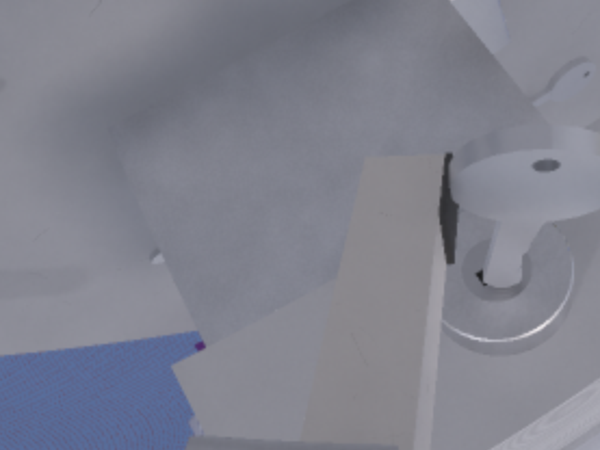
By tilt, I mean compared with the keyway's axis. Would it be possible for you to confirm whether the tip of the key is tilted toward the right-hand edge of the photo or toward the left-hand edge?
It is tilted toward the left-hand edge.
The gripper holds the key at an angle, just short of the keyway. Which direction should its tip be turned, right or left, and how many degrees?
Right, 10.3 degrees
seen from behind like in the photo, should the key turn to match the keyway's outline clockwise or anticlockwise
anticlockwise
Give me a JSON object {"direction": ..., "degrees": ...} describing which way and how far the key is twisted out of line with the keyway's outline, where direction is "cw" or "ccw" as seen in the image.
{"direction": "cw", "degrees": 31.9}
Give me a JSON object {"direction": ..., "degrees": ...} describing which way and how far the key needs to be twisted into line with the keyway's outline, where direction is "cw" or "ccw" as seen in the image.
{"direction": "ccw", "degrees": 31.9}
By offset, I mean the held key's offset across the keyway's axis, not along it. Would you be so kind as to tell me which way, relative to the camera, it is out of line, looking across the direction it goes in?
Toward the camera
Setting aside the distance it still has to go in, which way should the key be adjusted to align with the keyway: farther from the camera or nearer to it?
Farther
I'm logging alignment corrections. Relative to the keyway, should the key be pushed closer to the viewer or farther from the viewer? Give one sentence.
It should be pushed farther from the viewer.
